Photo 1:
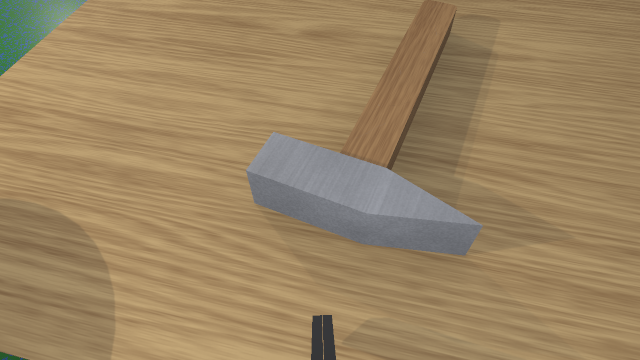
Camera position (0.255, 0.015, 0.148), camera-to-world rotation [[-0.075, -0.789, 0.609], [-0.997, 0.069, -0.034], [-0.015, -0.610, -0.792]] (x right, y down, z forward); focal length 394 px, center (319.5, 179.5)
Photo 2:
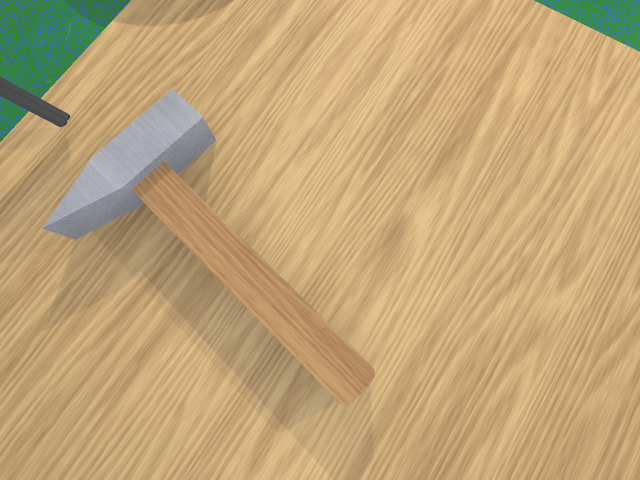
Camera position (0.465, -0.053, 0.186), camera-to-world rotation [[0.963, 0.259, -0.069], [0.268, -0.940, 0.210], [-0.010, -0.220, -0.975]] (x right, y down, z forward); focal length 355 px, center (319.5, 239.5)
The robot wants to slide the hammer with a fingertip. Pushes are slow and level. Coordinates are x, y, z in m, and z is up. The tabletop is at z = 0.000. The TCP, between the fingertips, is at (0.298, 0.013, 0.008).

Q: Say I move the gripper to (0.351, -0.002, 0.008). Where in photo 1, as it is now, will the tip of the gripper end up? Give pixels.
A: (346, 199)

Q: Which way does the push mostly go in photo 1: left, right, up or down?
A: up

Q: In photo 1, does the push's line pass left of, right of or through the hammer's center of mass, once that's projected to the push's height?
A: Through it

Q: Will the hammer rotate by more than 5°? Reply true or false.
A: false

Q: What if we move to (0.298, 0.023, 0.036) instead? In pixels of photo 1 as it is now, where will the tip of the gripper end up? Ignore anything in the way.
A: (285, 300)

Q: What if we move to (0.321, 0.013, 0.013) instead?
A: (317, 260)

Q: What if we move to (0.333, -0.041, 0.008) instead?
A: (447, 228)

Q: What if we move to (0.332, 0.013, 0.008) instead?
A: (315, 240)
